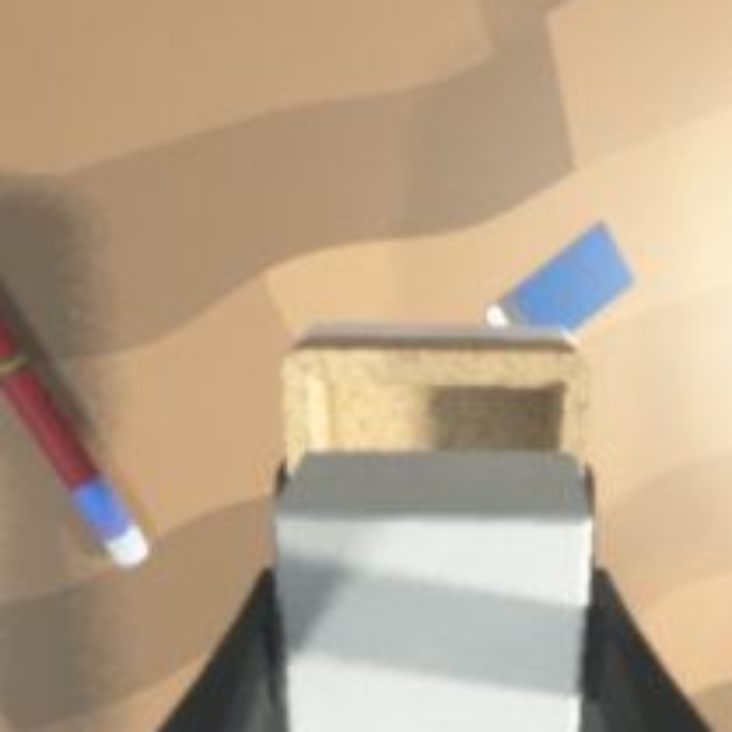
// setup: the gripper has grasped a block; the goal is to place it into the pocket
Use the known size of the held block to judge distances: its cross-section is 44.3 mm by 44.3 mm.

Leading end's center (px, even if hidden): [439, 571]
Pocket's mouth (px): [436, 498]
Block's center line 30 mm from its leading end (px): [431, 656]
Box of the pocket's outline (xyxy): [319, 386, 555, 600]
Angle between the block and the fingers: 3 degrees
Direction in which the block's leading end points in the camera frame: [0.04, -0.44, 0.90]
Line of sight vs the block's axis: 25 degrees
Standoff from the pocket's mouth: 40 mm
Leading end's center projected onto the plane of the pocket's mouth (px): [438, 493]
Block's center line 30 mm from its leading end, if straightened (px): [441, 656]

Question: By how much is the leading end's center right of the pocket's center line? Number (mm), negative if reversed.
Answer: 1

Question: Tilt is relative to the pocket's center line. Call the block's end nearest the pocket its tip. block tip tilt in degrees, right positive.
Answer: 3

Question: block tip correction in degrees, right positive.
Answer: -3

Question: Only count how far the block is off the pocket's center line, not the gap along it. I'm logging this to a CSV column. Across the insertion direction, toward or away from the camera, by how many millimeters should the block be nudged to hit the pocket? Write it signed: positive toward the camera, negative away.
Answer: -1
